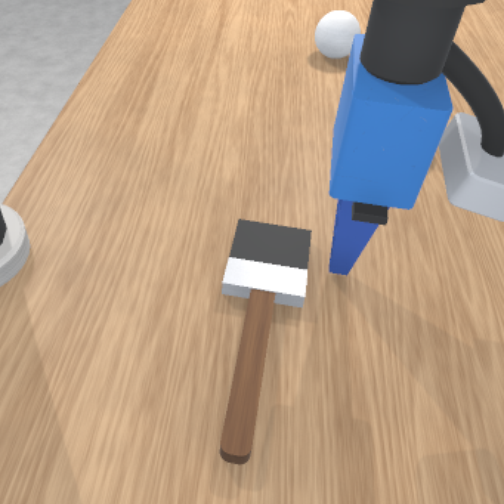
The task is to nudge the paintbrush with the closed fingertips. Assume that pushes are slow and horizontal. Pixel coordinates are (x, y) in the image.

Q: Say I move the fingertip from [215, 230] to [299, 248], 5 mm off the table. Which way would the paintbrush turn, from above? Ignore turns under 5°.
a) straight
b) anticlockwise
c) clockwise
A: c
